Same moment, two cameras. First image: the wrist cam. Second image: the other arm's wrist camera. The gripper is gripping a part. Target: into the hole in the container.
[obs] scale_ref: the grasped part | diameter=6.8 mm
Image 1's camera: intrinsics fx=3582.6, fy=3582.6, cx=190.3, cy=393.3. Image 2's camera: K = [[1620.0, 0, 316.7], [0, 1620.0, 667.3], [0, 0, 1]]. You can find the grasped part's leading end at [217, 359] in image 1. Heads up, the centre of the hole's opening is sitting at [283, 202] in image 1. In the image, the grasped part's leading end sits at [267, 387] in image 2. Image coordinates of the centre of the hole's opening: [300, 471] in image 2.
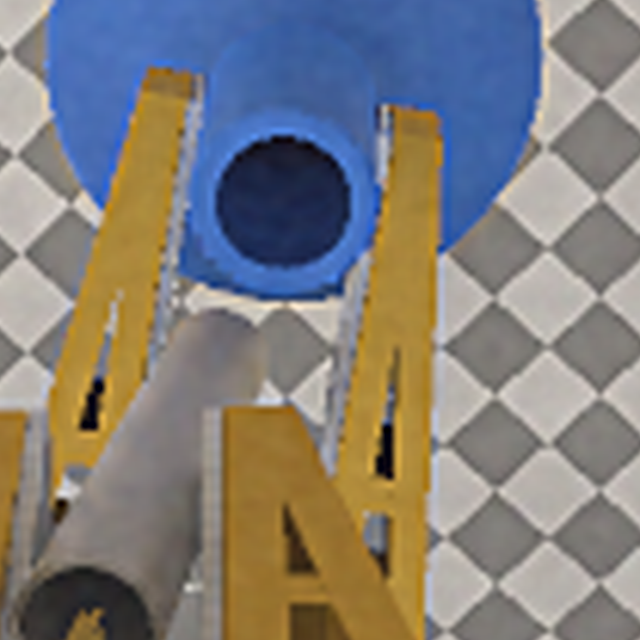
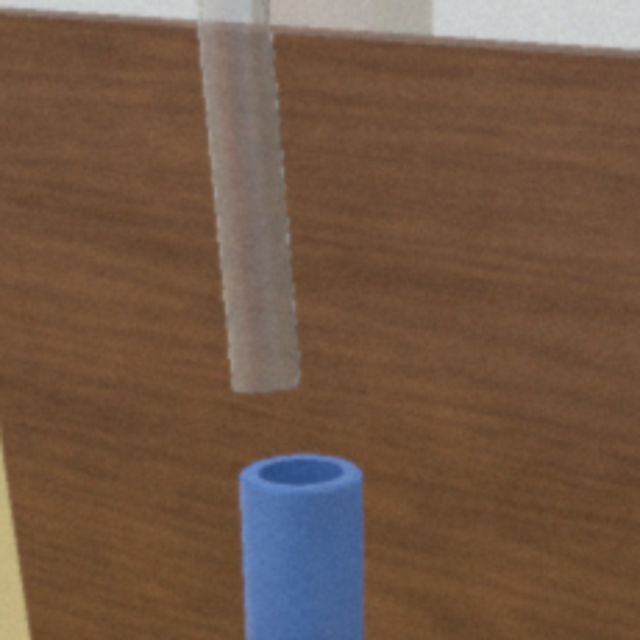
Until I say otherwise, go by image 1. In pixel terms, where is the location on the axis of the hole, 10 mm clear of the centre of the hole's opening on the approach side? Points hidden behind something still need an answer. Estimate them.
[281, 239]
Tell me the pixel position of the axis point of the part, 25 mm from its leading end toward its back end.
[184, 427]
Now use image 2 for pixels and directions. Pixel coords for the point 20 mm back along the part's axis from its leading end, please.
[248, 177]
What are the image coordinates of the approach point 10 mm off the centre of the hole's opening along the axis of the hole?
[298, 379]
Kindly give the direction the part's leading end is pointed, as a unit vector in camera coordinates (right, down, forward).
[0.08, 0.95, 0.30]
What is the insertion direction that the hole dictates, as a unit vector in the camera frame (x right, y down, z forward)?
[0.02, 0.91, 0.41]
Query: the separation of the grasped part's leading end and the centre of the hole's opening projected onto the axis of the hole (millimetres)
11 mm
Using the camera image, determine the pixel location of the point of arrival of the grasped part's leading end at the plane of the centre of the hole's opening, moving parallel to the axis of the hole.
[271, 496]
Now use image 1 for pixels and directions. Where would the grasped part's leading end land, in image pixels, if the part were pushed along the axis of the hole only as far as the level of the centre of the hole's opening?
[222, 313]
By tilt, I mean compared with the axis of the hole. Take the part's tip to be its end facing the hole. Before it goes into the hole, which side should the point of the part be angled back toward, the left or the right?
It should be angled back toward the left.
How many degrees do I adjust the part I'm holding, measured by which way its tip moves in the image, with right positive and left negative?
-2°
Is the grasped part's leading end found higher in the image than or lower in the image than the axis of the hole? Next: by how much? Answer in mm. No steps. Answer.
lower, 8 mm
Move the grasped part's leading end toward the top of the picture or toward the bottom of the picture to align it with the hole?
up
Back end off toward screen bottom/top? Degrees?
Toward screen top, 7°
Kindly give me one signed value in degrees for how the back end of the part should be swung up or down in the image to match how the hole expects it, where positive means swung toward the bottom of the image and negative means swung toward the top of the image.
+7°
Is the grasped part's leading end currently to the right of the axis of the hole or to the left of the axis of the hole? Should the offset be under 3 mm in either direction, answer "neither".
left
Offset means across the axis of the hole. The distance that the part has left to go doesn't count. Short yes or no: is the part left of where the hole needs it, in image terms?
Yes
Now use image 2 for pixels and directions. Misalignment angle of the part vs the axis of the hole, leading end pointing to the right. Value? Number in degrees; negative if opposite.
3
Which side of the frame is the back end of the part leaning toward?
Left
